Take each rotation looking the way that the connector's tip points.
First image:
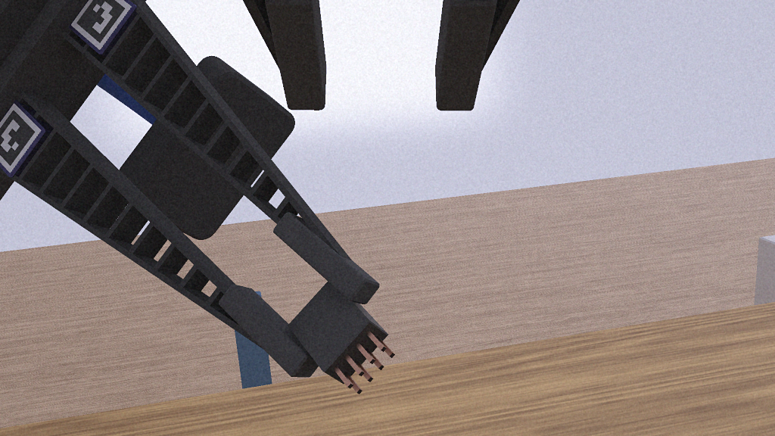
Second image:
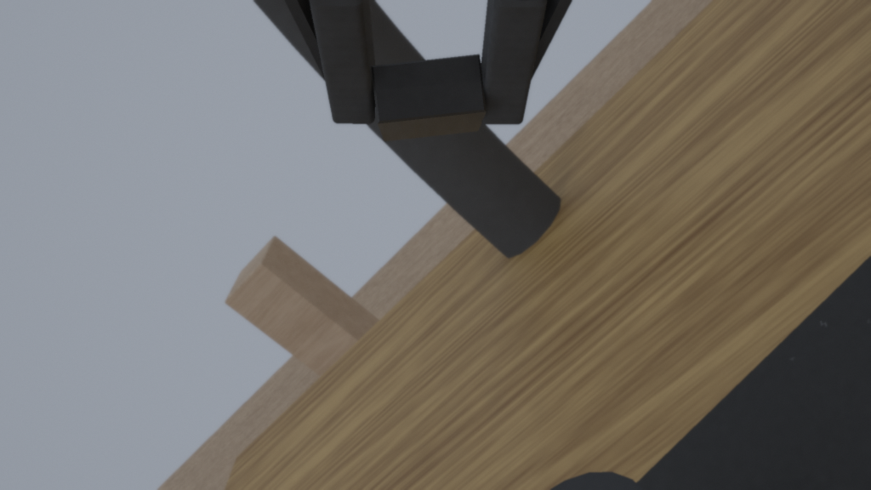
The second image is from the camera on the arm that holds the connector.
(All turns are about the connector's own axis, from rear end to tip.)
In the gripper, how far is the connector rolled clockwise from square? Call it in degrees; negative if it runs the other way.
-6.6

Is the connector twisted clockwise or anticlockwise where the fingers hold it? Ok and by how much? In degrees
6.6° anticlockwise
